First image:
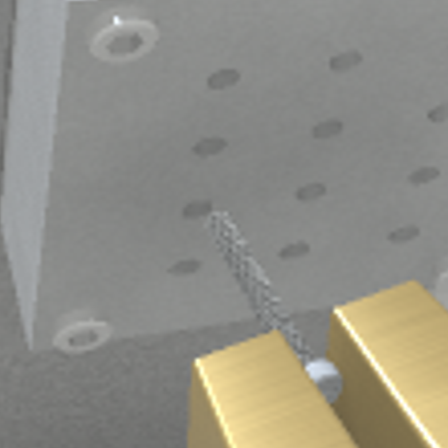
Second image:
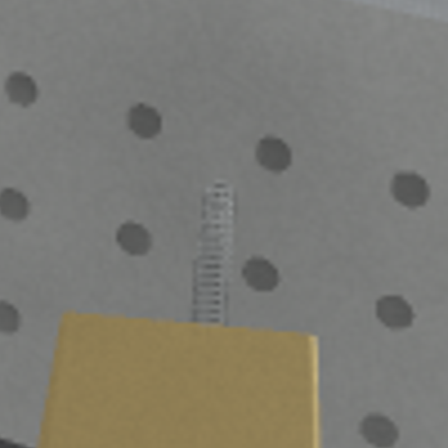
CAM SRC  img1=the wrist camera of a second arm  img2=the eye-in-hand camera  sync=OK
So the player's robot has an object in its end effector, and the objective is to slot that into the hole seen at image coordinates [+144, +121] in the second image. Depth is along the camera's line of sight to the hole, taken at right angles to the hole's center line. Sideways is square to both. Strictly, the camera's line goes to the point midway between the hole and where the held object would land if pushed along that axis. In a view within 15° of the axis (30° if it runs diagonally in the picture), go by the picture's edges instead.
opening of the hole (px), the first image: [196, 209]
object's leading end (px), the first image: [217, 220]
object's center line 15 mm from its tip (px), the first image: [278, 325]
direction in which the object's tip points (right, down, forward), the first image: [-0.35, -0.73, 0.58]
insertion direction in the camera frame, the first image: [-0.18, -0.87, 0.46]
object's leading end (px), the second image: [220, 192]
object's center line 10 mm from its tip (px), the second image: [209, 299]
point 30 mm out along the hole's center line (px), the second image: [20, 385]
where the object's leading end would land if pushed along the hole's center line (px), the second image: [237, 142]
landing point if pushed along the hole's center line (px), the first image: [202, 165]
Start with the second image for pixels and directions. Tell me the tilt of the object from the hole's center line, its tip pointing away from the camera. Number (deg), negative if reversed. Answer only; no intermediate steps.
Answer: -7
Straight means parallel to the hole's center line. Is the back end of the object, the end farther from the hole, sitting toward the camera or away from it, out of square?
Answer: Away from it
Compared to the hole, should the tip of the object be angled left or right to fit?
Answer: Right.
